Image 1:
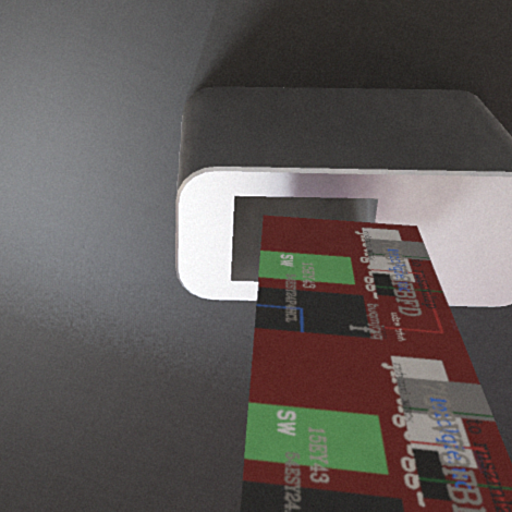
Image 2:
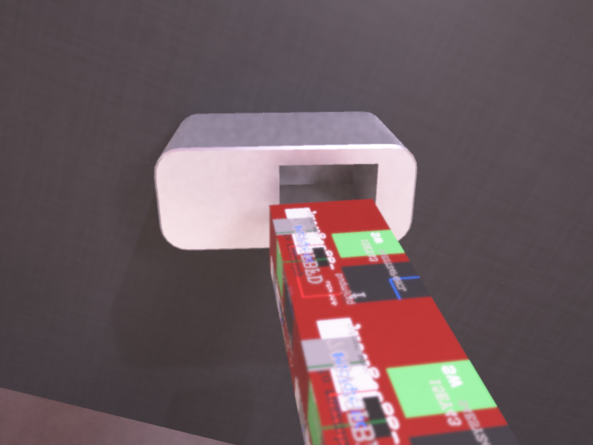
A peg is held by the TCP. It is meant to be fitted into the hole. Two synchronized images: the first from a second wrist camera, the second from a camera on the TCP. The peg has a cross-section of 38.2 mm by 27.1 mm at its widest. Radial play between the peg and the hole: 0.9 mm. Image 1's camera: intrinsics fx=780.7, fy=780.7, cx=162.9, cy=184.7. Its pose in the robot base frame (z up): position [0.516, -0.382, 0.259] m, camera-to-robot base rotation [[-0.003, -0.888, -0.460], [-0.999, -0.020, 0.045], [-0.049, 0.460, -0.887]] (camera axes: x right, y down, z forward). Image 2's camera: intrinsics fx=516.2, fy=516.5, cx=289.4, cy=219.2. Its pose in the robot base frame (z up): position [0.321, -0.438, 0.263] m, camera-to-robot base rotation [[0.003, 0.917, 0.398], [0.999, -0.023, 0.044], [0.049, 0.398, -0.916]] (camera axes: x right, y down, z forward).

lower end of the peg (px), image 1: [334, 268]
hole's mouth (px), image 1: [301, 241]
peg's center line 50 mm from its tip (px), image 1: [348, 378]
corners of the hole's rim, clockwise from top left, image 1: [234, 195], [378, 198], [366, 284], [230, 281]
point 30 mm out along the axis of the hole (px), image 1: [314, 303]
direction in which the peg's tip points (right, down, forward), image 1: [0.15, -0.34, 0.93]
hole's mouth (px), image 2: [328, 198]
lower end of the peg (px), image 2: [319, 233]
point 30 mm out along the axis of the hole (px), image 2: [337, 228]
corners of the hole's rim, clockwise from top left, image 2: [279, 165], [378, 163], [374, 228], [279, 231]
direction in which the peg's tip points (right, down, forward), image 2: [-0.15, -0.51, 0.85]
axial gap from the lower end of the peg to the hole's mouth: 22 mm
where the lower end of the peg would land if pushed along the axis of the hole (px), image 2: [314, 210]
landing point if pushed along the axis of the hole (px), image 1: [323, 225]
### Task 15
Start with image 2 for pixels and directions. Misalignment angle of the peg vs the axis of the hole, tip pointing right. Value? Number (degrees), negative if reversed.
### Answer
-3
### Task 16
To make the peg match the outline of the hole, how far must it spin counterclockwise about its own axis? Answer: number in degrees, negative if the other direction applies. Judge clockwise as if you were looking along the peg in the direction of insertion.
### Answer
0
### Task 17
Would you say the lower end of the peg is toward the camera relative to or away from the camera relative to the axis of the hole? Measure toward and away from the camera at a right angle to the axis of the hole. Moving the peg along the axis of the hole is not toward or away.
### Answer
away
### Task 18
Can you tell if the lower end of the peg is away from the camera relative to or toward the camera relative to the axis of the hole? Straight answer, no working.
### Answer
away
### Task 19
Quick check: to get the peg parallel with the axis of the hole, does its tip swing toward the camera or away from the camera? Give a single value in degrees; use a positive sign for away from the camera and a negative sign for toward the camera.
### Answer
9
